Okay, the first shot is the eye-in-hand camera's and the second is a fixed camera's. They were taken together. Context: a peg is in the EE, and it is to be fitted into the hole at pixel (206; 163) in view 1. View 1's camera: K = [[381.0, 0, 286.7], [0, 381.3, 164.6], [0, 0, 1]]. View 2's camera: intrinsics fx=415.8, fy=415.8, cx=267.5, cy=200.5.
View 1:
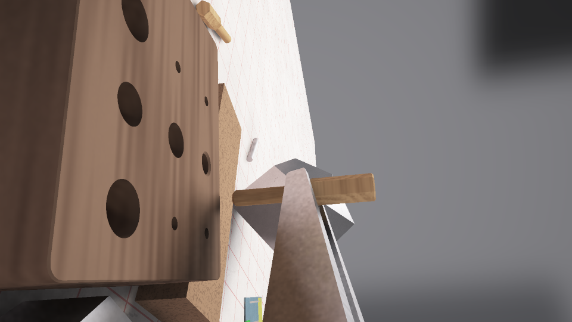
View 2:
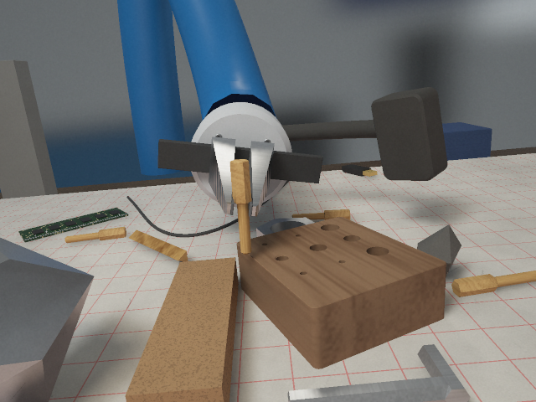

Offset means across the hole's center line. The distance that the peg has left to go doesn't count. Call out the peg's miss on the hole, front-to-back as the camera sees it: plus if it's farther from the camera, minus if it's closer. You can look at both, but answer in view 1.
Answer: +13.4 mm
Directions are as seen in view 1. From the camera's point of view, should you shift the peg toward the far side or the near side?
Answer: The near side
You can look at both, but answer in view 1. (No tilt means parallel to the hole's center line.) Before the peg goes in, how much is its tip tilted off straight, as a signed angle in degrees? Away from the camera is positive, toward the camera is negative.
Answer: +2.3°
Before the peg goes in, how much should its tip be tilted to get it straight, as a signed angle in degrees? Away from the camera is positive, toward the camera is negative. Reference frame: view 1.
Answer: -2.3°
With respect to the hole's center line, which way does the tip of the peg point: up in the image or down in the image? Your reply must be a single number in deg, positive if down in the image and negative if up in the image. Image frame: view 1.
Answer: -0.8
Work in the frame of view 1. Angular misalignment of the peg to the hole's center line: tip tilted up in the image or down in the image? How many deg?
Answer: 0.8 degrees up
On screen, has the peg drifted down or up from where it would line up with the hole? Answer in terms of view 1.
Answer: Down
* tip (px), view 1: [233, 198]
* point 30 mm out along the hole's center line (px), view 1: [300, 153]
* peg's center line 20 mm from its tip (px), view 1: [289, 193]
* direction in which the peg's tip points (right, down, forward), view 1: [-0.98, 0.10, 0.18]
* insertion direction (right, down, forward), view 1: [-0.98, 0.11, 0.14]
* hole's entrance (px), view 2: [282, 257]
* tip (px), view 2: [246, 253]
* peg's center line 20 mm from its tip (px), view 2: [243, 215]
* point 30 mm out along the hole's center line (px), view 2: [277, 202]
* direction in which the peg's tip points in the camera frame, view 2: [0.06, 0.97, 0.24]
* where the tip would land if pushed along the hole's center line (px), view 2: [247, 259]
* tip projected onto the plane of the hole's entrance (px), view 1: [223, 199]
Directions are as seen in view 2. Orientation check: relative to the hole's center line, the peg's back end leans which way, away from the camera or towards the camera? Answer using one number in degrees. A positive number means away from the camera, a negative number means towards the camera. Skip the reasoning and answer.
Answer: 2.0
